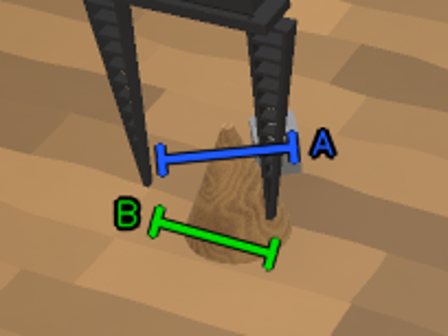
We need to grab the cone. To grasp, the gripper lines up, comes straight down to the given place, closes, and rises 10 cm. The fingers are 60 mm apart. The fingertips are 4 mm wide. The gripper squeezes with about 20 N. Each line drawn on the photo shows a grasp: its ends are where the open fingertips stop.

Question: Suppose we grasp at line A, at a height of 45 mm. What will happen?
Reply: It's held firmly, and lifts cleanly.
